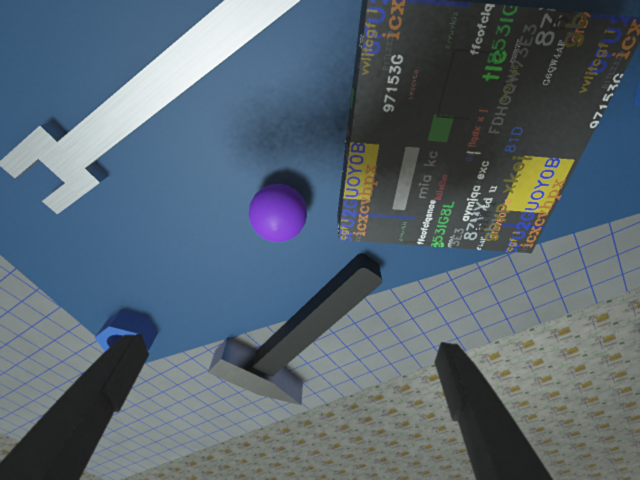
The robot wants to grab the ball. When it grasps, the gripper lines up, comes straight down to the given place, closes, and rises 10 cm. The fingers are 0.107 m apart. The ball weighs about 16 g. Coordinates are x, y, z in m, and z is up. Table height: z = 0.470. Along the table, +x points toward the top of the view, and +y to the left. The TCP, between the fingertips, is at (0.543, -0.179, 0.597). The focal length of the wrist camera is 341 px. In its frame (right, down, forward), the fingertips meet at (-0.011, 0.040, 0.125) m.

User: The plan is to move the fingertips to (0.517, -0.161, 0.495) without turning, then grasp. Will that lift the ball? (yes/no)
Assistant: no

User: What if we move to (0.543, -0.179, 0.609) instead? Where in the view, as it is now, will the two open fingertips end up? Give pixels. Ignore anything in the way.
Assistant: (131, 371) and (446, 379)
